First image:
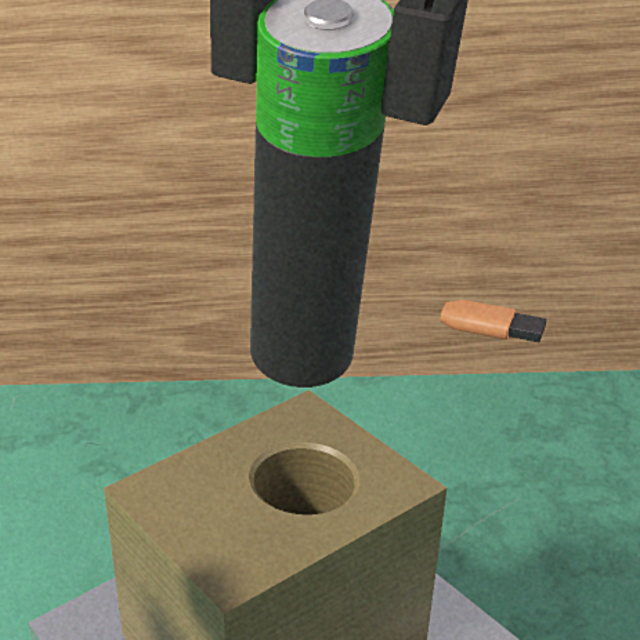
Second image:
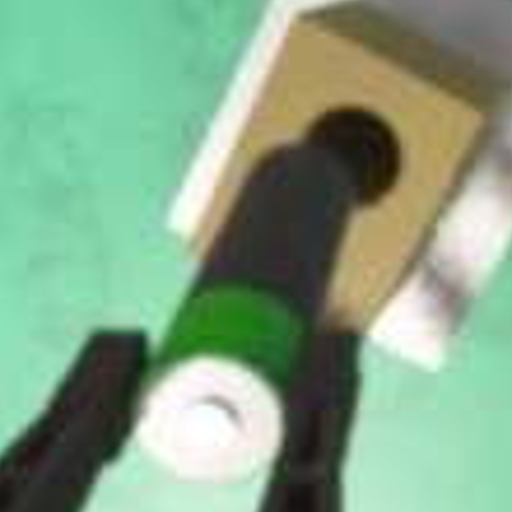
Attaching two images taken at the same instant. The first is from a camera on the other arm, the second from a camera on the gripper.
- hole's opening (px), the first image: x=303, y=477
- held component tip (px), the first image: x=301, y=350
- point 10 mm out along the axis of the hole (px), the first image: x=304, y=437
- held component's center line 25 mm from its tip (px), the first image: x=309, y=245
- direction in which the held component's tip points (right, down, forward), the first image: [0.08, 0.67, 0.74]
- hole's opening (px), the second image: x=350, y=156
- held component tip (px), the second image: x=299, y=193
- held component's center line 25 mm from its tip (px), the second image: x=272, y=263
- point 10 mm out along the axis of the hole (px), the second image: x=337, y=167
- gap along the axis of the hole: 30.1 mm
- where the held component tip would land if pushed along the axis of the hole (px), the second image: x=346, y=158
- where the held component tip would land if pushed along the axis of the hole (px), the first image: x=298, y=476
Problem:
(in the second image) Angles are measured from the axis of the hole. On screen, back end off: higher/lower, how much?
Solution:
Lower, 11°
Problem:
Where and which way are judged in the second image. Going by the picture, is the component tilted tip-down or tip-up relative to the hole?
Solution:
tip-up
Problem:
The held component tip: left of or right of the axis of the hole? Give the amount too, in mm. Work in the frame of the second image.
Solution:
1.0 mm left
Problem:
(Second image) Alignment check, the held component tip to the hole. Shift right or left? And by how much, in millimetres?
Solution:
1.0 mm right
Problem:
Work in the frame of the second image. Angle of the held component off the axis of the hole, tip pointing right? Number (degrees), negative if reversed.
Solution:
-7
